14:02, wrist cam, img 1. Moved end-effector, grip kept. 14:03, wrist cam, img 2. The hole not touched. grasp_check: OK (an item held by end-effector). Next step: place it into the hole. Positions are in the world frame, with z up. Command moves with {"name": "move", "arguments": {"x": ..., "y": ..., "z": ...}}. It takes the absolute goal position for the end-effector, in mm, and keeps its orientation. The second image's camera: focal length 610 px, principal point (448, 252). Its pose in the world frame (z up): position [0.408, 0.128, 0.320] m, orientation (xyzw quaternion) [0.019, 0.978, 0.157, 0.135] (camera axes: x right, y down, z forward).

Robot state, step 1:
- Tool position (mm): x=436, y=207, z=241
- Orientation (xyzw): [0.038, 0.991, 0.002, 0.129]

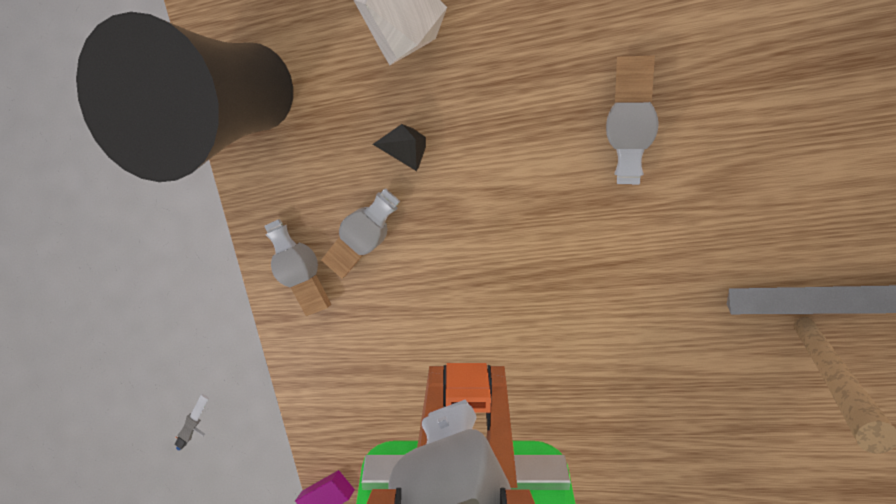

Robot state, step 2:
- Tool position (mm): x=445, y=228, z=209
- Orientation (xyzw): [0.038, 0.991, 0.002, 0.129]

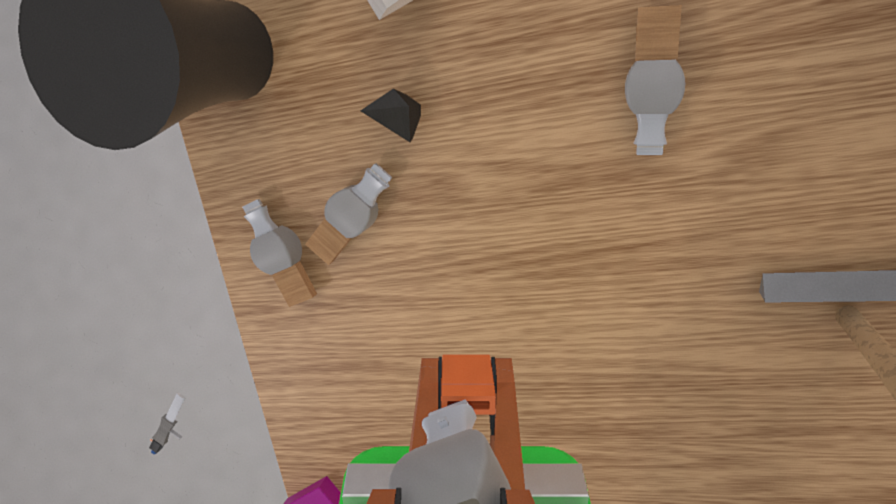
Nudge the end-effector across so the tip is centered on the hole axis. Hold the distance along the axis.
{"name": "move", "arguments": {"x": 439, "y": 227, "z": 208}}
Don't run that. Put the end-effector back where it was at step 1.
{"name": "move", "arguments": {"x": 436, "y": 207, "z": 241}}
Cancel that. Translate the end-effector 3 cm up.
{"name": "move", "arguments": {"x": 445, "y": 228, "z": 239}}
